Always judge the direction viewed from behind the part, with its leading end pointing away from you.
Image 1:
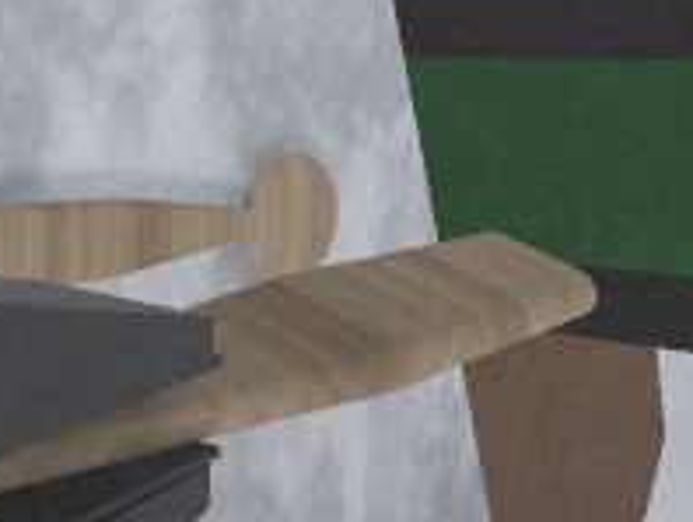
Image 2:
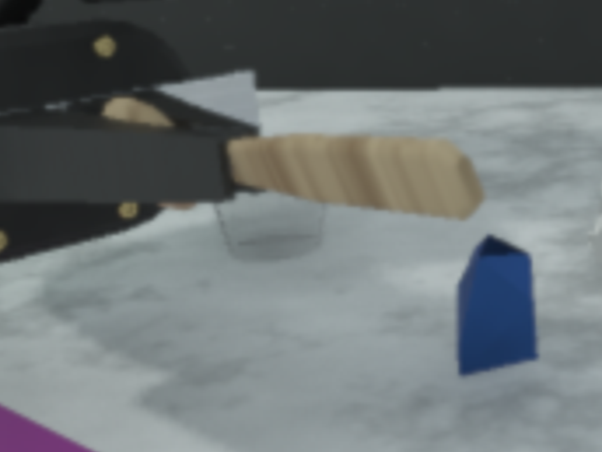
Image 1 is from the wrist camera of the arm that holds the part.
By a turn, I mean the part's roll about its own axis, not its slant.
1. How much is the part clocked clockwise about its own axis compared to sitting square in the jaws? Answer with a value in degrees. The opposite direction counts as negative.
17.8
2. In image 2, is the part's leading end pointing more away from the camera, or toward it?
toward
